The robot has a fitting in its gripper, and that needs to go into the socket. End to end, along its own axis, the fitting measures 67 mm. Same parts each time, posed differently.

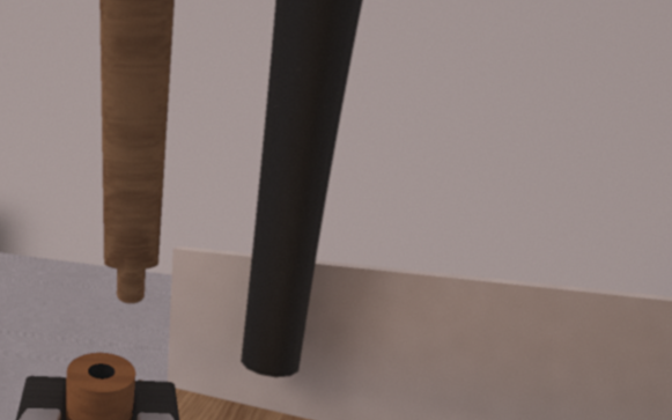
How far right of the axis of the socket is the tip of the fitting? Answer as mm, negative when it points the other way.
4.6
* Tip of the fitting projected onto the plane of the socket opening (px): (124, 375)

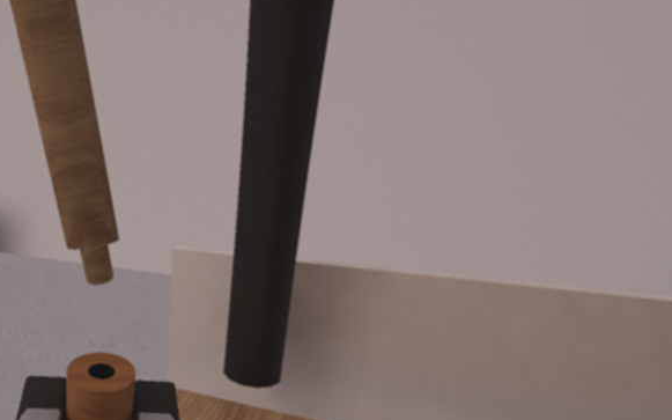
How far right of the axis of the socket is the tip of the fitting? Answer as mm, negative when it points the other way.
-1.0
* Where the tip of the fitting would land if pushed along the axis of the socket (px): (96, 366)

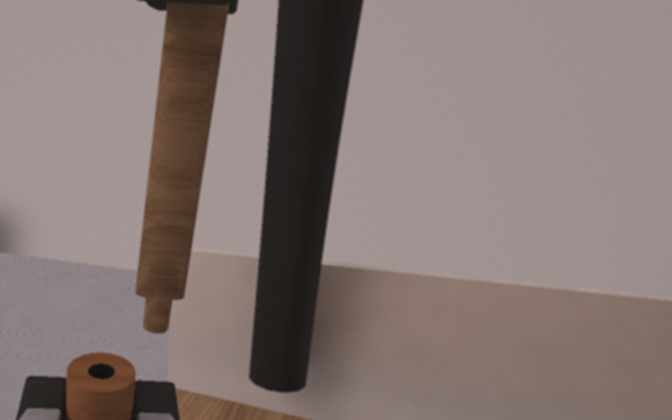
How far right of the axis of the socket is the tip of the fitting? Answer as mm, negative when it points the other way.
9.9
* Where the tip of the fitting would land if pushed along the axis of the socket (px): (151, 364)
